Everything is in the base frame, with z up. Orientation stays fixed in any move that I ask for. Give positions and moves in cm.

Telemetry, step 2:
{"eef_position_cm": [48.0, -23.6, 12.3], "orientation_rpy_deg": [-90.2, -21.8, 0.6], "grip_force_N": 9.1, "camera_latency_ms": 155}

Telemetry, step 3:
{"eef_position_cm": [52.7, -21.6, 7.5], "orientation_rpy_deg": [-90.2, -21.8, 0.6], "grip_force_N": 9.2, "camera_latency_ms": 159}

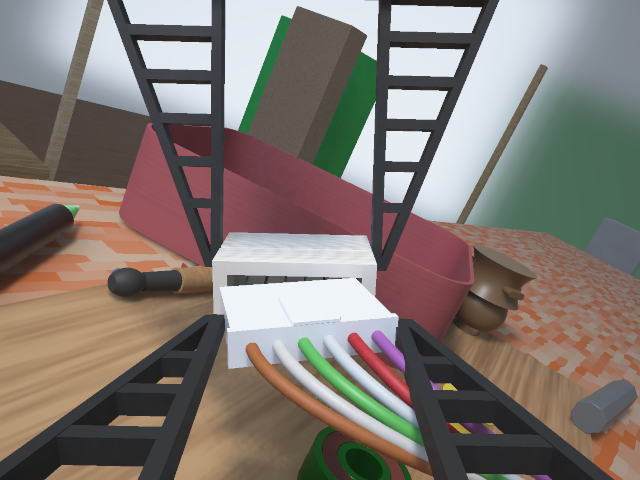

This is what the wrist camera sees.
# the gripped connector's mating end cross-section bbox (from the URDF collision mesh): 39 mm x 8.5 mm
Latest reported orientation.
[-90.2, -21.8, 0.6]
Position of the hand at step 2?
[48.0, -23.6, 12.3]
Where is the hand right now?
[52.7, -21.6, 7.5]
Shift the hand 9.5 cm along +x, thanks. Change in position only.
[9.5, 0.0, 0.0]
